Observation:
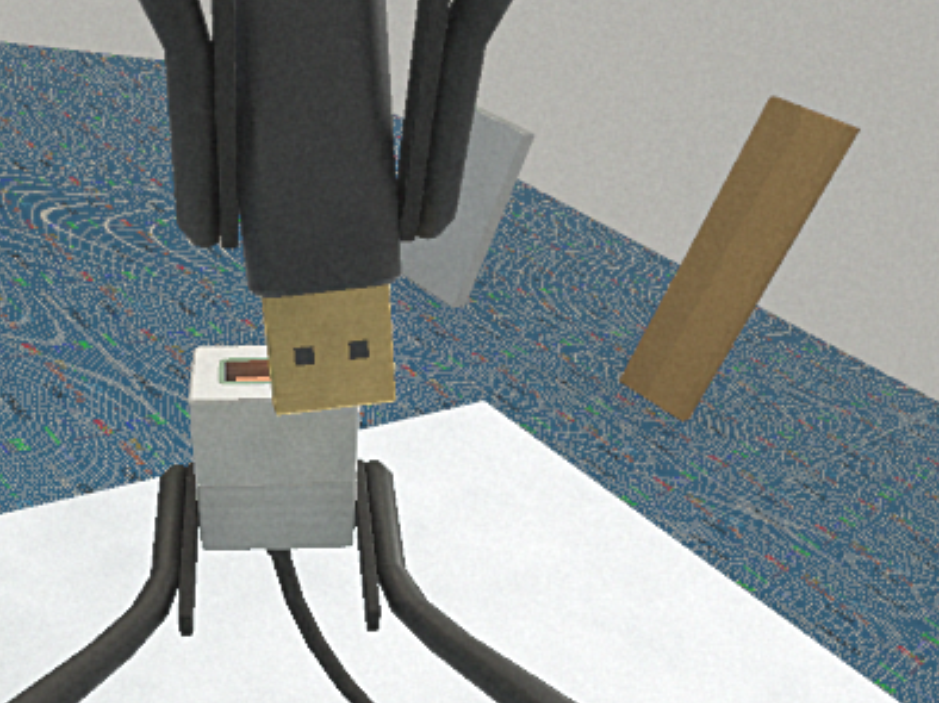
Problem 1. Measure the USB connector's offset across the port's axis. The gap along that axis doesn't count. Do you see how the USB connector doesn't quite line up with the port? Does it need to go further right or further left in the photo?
It needs to go further left.
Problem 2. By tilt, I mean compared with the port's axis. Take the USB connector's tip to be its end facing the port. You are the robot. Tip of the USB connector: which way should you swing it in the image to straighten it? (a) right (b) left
b
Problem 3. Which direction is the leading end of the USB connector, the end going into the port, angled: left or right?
right
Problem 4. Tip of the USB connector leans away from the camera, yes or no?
No
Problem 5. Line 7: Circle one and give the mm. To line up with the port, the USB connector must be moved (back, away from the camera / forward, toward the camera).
Back, away from the camera, 23 mm
